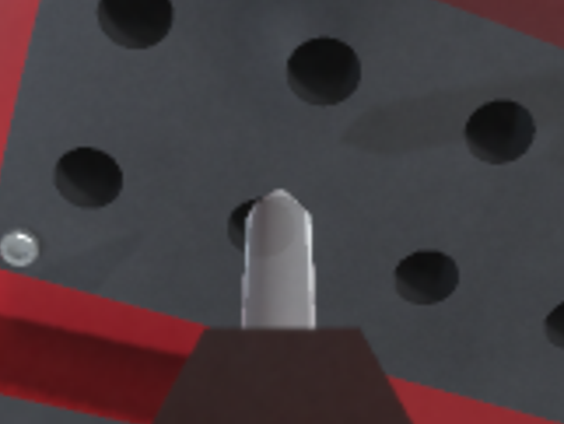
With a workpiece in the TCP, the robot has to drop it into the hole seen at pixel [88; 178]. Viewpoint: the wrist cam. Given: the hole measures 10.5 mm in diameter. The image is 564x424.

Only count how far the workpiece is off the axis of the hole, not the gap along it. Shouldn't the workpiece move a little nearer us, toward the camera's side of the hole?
No
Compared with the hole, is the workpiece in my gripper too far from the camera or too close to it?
It's too close to the camera.
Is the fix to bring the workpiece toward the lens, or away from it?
Away from the lens, 10 mm.
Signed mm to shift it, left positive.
27 mm
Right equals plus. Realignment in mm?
-27 mm
